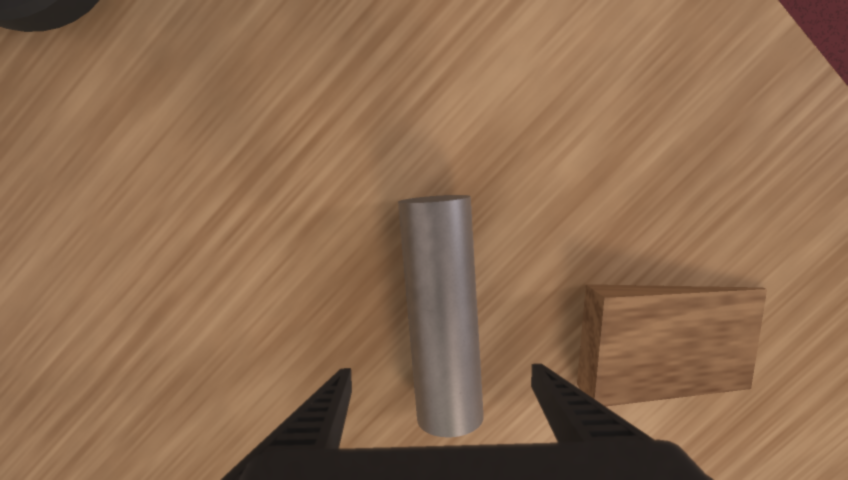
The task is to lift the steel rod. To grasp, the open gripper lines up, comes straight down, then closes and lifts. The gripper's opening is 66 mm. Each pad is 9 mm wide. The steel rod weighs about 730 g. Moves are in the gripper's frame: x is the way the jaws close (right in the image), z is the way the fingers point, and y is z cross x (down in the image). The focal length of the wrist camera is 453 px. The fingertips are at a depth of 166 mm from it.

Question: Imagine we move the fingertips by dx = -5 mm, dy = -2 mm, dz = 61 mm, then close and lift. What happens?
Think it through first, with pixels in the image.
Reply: Open fingertips: [356, 318] and [489, 315]
Their height above the table: 8 mm
Way in: clear.
The fingers overlap it by 25 mm from their tips.
Width at the pads: 33 mm
Once gripped, the pads press on it head-on.
Weight: about 730 g
Center of mass: [442, 312], 5 mm horizontally from the middle of where it's gripped
The pads can hold that.
Answer: It's held firmly, and lifts cleanly.

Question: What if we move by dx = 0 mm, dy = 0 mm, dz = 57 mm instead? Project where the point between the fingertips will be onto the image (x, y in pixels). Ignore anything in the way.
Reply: [433, 323]

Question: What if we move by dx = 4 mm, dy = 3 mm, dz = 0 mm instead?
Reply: [452, 384]
